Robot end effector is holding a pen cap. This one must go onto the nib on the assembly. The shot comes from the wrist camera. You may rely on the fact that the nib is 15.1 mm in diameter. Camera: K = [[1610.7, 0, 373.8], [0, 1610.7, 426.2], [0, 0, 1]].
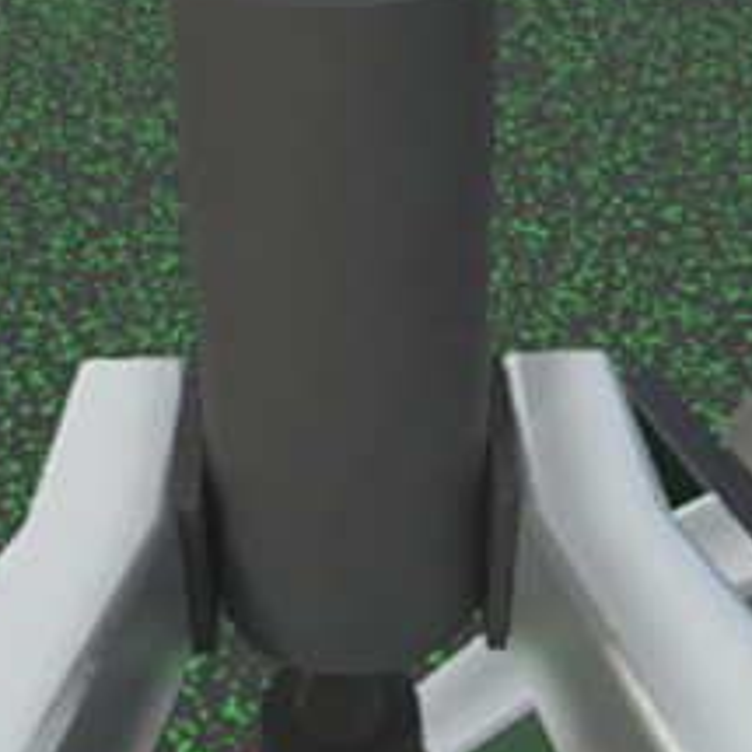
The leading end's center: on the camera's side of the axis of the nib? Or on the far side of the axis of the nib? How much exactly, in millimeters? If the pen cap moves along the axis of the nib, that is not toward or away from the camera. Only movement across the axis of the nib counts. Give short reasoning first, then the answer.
Leading end at (351, 587), nib at (338, 658)
Gap along the axis ≈ 9.6 mm
Pushed straight on, it lands at (353, 670)
Its miss has a component of 12.4 px towards the camera
Scale that way ≈ 9.3 px/mm
Offset = 12.4 / 9.3 = 1.3 mm
=> Camera's side, 1.3 mm

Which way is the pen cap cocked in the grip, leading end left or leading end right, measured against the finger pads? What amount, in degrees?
Right, 1°

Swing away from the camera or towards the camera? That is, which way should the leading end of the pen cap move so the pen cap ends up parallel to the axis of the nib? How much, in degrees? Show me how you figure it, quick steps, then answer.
If it were straight, the pen cap would be seen about 44° from end-on
It's seen about 49° from end-on
Its back end leans 49 - 44 = 5° away from the camera, so its leading end points towards the camera
=> Away, 5°

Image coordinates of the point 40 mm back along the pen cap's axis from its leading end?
(336, 102)

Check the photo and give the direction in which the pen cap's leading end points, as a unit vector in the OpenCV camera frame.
[0.02, 0.82, 0.57]

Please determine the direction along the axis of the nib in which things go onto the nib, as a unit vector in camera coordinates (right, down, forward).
[0.01, 0.77, 0.64]

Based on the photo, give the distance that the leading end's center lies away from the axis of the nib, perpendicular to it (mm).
1.8 mm
